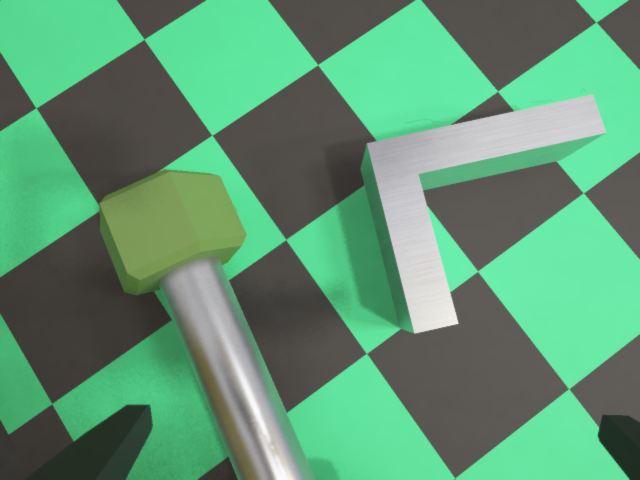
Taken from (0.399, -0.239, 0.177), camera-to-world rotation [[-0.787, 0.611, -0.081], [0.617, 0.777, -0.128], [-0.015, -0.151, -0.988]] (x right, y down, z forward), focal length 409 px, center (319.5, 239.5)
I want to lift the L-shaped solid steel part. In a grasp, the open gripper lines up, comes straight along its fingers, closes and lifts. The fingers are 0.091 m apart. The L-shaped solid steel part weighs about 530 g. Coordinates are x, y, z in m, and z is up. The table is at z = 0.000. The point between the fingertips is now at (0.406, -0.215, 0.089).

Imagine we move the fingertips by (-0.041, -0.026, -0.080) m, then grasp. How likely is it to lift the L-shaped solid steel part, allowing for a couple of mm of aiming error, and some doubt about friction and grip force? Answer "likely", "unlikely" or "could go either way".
likely

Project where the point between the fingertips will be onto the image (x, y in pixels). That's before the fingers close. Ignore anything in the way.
(390, 248)

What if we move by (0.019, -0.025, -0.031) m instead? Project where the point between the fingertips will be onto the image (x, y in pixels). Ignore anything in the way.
(251, 357)

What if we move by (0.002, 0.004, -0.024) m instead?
(368, 411)

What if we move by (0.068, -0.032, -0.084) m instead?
(168, 404)

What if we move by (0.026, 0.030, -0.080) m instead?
(345, 470)

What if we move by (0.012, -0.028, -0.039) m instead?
(270, 333)

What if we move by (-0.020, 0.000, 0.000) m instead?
(449, 357)
